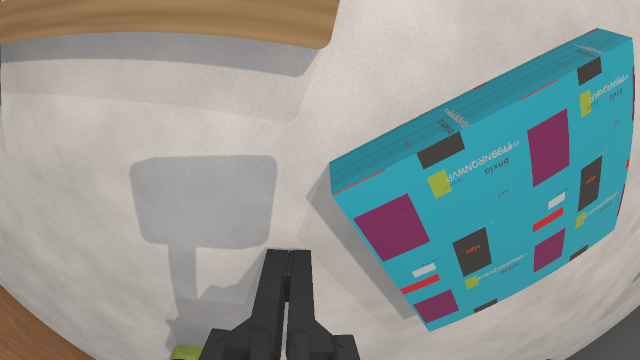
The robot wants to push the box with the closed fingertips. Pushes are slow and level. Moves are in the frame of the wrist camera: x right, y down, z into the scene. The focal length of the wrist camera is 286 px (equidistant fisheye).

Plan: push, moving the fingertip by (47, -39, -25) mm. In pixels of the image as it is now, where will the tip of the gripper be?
(401, 184)

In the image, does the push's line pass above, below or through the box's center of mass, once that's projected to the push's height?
Above it

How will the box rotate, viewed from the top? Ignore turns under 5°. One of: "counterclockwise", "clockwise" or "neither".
clockwise

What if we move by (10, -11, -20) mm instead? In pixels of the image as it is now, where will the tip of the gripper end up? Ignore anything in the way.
(307, 254)

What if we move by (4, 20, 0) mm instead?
(299, 302)

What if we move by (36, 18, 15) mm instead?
(358, 287)
